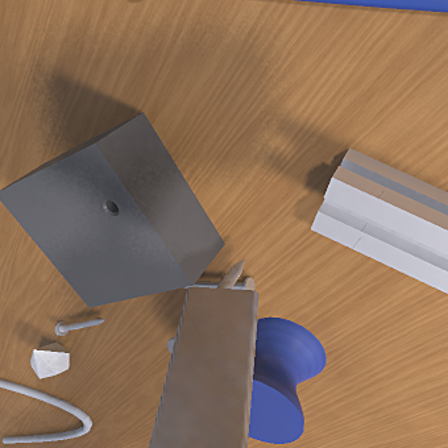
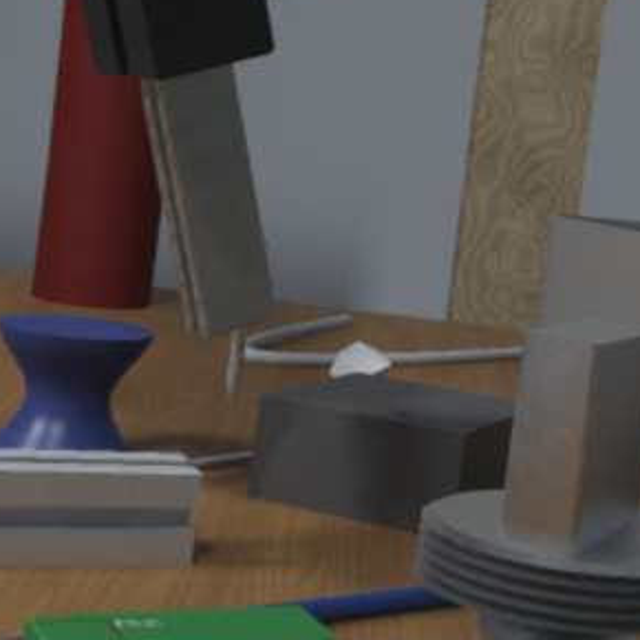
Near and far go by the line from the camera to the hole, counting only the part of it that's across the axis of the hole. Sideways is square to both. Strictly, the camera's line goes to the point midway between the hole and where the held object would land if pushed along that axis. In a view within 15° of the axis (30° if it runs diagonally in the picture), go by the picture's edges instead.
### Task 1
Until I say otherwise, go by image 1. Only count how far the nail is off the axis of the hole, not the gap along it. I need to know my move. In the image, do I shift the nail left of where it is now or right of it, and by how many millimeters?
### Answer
Left of it, 42.6 mm
